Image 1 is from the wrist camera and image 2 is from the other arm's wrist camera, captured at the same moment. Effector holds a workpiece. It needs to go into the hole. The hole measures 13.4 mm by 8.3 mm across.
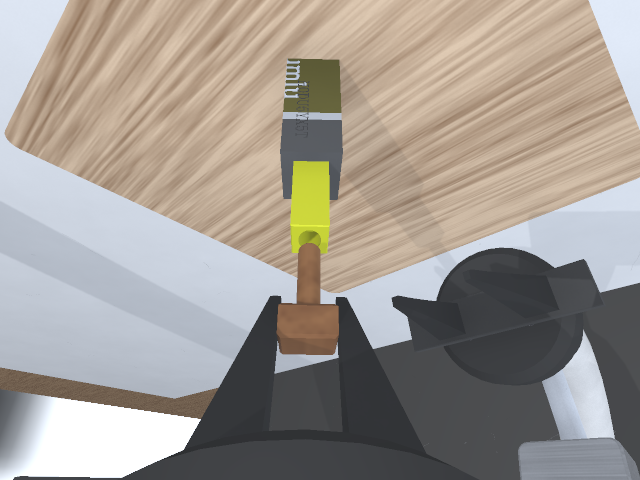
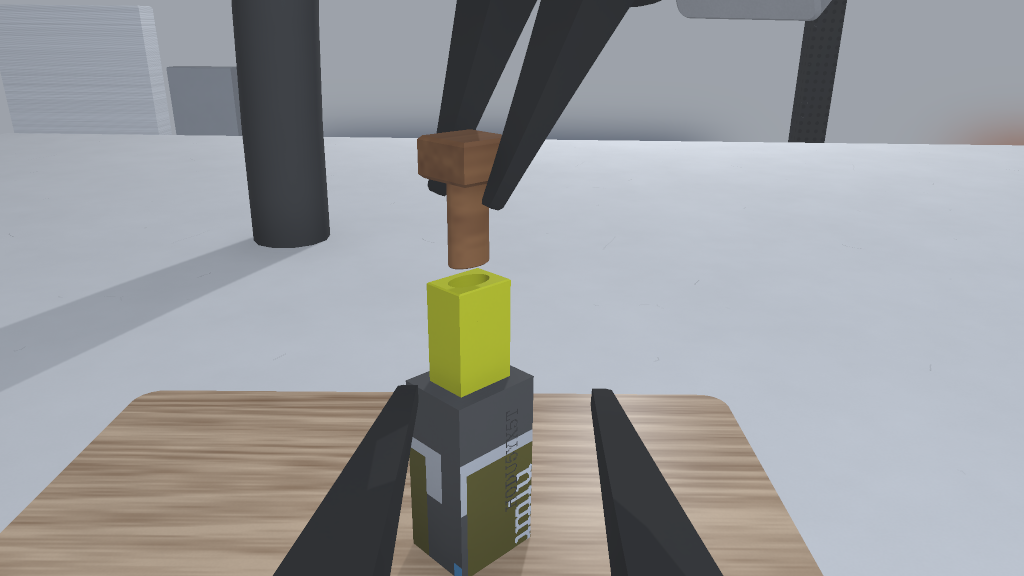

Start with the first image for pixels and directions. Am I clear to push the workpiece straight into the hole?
Yes. It's lined up and straight, so push it straight in.
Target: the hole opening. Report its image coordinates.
(309,240)
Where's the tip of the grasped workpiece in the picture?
(309,252)
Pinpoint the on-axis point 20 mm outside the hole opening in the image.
(308,290)
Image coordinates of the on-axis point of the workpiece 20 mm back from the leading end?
(308,303)
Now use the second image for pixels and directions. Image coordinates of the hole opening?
(468,280)
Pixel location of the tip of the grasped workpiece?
(469,263)
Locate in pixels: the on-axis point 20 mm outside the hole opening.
(468,209)
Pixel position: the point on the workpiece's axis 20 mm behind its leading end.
(468,191)
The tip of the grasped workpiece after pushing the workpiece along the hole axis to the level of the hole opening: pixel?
(469,280)
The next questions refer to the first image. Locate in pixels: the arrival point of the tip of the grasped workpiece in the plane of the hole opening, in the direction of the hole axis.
(309,240)
